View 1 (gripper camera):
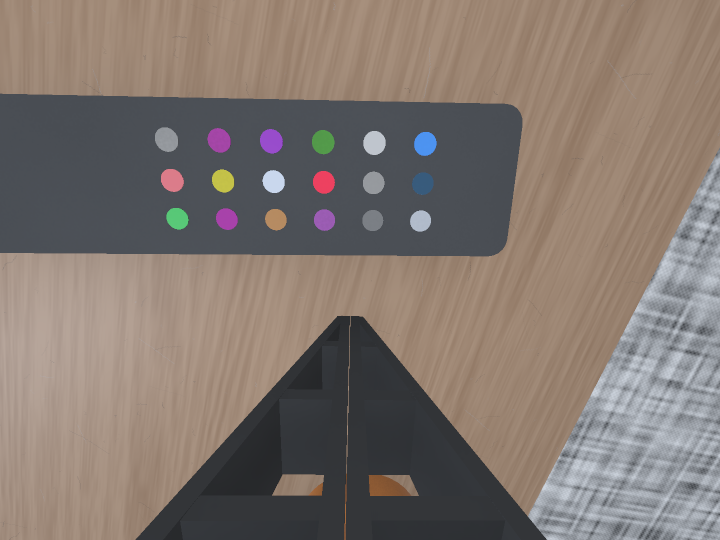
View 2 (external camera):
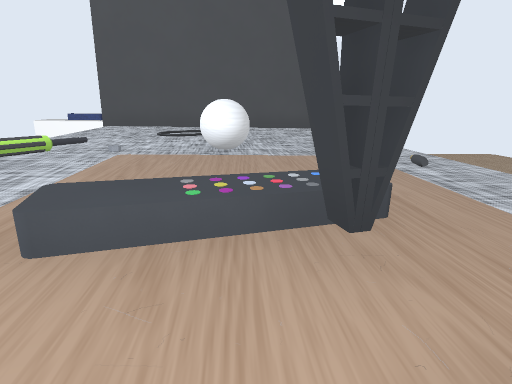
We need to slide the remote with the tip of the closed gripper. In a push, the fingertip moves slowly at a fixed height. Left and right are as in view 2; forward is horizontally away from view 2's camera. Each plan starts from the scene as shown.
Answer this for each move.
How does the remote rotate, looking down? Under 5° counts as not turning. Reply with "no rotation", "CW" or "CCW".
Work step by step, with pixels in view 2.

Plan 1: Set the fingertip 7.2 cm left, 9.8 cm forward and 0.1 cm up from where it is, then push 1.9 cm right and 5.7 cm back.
Center of mass: (228, 201)
Path: (207, 170) to (227, 191)
The line of the push goes through the center of mass.
That leaves almost no lever to turn it.
Answer: no rotation

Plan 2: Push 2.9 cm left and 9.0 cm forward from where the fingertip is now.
Center of mass: (228, 201)
Path: (348, 224) to (269, 175)
Looking along the push, its line passes 3.7 cm right of the center of mass.
Pushing on the right turns it counterclockwise.
Answer: CCW

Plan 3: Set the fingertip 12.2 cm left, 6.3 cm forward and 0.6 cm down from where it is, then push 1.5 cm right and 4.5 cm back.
Center of mass: (228, 201)
Path: (116, 192) to (108, 219)
Looking along the push, its line passes 5.9 cm right of the center of mass.
Pushing on the right turns it counterclockwise.
Answer: CCW

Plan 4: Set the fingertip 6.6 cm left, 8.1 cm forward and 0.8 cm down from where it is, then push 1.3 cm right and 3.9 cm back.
Center of mass: (228, 201)
Path: (212, 189) to (227, 208)
The line of the push goes through the center of mass.
That leaves almost no lever to turn it.
Answer: no rotation
